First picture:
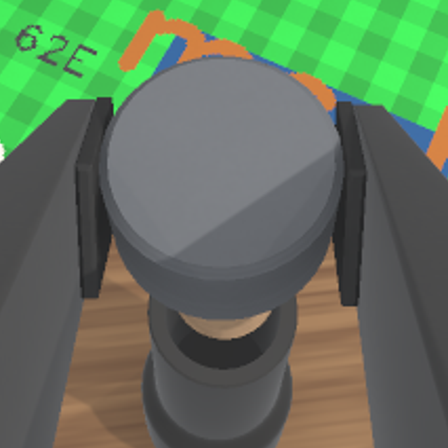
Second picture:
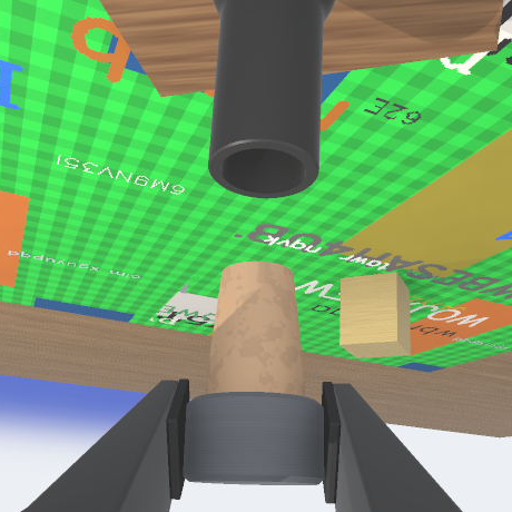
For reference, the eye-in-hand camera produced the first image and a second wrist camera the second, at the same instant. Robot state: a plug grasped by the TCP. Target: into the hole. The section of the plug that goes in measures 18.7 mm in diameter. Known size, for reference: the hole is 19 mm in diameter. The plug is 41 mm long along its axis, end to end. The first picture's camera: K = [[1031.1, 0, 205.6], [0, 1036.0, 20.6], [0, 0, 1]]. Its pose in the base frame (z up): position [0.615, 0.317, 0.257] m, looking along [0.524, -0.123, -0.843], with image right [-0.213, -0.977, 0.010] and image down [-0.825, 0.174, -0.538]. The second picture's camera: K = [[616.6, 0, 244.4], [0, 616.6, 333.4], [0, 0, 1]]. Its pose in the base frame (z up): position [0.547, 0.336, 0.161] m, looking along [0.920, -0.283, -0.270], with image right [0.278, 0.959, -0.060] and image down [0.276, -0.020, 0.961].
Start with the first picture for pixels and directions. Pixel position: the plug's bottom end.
(224, 286)
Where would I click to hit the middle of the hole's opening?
(222, 309)
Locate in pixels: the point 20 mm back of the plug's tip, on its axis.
(223, 232)
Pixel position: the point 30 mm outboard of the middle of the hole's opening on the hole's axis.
(227, 243)
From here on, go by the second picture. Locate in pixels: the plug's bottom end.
(257, 274)
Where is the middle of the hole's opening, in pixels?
(263, 172)
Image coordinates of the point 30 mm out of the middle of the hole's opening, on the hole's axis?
(255, 300)
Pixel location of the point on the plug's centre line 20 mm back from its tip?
(255, 371)
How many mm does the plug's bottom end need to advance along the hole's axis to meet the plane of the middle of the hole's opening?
26.1 mm
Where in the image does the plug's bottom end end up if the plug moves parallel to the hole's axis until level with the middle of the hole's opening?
(264, 160)
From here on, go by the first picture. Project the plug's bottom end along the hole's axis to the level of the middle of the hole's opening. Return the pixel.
(220, 339)
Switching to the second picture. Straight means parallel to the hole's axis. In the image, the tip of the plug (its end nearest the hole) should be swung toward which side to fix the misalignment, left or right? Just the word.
right
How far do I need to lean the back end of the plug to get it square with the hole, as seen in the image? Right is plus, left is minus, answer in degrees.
-2°
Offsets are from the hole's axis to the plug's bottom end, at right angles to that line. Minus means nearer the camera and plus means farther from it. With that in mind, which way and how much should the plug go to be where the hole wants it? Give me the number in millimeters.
+4.8 mm
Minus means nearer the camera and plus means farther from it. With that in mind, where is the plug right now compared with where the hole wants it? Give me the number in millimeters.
-4.8 mm
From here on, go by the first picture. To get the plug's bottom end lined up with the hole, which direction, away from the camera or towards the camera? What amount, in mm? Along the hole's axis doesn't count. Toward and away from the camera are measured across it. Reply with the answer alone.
4.8 mm away
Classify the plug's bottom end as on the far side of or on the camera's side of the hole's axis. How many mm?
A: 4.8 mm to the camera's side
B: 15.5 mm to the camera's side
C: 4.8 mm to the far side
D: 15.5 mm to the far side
A
